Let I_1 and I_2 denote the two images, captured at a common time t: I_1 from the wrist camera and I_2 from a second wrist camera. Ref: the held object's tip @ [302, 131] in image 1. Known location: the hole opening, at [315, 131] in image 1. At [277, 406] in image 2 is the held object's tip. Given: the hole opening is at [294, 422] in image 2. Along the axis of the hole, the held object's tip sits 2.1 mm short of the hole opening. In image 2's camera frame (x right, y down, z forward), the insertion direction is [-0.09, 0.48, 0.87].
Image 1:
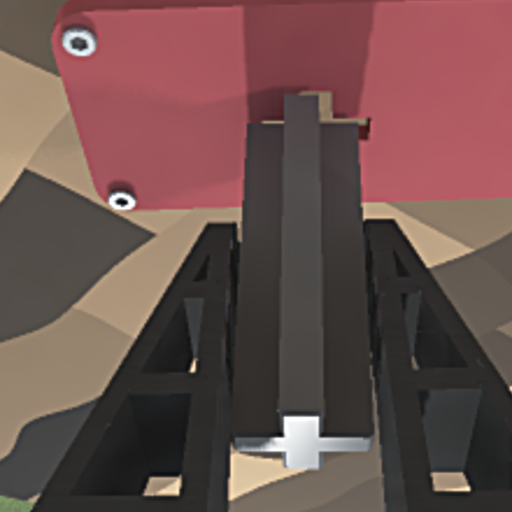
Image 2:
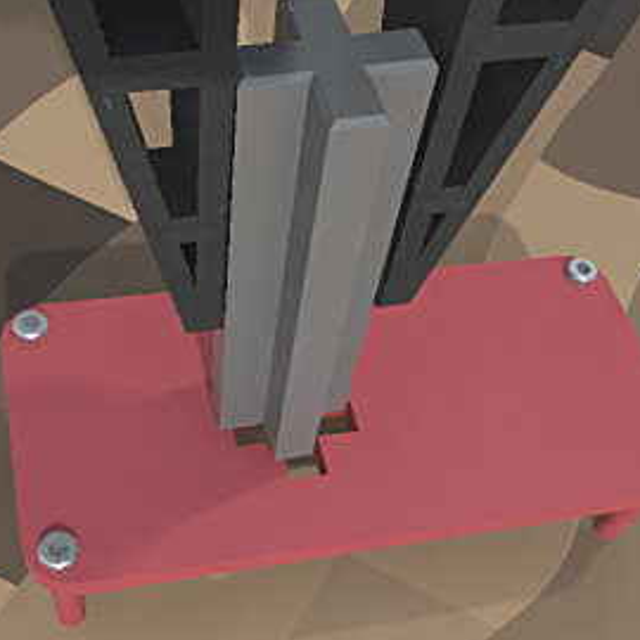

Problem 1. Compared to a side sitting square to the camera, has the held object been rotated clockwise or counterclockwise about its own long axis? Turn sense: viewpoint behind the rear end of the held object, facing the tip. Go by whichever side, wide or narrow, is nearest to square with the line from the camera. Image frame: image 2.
Counterclockwise
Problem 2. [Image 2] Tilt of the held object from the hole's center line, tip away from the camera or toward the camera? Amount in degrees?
Away, 1.2°
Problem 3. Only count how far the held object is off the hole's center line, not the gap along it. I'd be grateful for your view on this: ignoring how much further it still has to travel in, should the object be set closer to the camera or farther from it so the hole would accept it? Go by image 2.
closer
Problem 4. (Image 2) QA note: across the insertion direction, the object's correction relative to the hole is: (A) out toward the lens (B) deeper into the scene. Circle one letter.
A
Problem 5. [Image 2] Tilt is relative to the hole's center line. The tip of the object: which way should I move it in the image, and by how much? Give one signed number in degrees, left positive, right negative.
2.5°
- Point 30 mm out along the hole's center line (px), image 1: [325, 253]
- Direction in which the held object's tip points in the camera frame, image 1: [0.02, -0.80, 0.60]
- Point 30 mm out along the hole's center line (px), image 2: [326, 304]
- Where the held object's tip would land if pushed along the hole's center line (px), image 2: [275, 413]
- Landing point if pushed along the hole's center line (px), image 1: [301, 123]
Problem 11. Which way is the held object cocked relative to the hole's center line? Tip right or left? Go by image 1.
Right
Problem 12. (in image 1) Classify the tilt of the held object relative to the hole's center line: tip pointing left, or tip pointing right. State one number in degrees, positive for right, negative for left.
2.7
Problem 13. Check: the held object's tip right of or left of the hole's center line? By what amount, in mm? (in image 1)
Left, 2.7 mm
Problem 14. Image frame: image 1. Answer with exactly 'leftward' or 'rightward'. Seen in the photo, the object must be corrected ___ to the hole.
rightward
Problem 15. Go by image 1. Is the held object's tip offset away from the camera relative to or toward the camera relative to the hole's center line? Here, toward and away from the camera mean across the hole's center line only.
Toward
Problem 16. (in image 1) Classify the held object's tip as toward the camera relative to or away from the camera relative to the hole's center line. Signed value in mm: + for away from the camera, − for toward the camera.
-2.5
